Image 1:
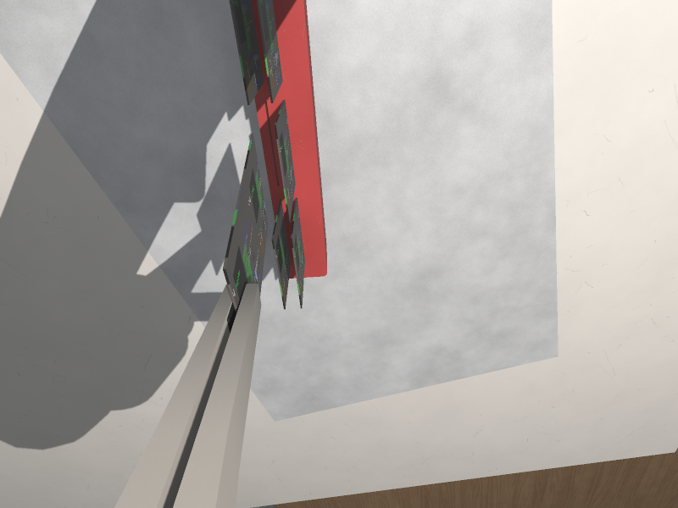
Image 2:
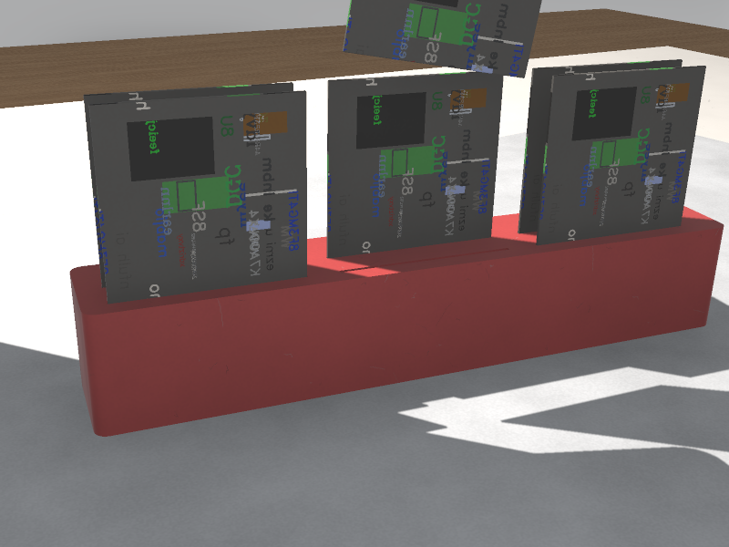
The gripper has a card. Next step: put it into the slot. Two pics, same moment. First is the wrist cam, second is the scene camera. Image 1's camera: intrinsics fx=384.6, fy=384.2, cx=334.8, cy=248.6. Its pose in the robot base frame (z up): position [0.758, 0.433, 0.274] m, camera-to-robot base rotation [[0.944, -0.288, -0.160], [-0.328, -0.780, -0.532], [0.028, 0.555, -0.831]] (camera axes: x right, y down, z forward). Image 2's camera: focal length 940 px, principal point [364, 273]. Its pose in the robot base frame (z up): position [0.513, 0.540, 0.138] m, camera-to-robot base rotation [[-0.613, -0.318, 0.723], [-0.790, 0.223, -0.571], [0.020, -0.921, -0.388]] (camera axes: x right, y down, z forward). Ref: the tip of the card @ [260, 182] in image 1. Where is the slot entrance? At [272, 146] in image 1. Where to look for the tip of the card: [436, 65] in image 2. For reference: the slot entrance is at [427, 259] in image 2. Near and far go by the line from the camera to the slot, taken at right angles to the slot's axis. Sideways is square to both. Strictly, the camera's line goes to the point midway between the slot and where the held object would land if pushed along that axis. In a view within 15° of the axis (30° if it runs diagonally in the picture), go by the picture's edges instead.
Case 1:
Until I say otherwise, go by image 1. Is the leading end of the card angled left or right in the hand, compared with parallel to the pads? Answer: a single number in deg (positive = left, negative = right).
+2.0
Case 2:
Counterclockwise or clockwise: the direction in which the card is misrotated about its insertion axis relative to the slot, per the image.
clockwise
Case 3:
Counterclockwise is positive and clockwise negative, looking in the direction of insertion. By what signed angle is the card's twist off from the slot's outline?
-2.6°
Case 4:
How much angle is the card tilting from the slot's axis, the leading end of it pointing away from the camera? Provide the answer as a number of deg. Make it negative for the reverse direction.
-8.5
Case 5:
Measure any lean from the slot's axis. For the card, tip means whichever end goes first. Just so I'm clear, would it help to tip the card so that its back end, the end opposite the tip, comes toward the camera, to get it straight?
Yes
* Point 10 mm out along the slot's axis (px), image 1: [270, 151]
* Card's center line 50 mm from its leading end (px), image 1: [250, 251]
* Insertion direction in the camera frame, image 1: [-0.03, -0.56, 0.83]
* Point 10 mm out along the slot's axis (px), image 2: [428, 227]
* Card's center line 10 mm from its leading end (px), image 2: [444, 27]
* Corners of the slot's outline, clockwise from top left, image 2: [342, 270], [504, 248], [506, 249], [344, 271]
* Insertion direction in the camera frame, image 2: [-0.02, 0.92, 0.39]
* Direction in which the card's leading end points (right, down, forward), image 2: [-0.17, 0.94, 0.30]
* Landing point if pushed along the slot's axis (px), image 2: [427, 259]
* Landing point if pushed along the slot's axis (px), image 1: [272, 146]
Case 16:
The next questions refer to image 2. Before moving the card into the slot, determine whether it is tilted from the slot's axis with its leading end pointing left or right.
Left
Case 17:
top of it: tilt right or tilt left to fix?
left
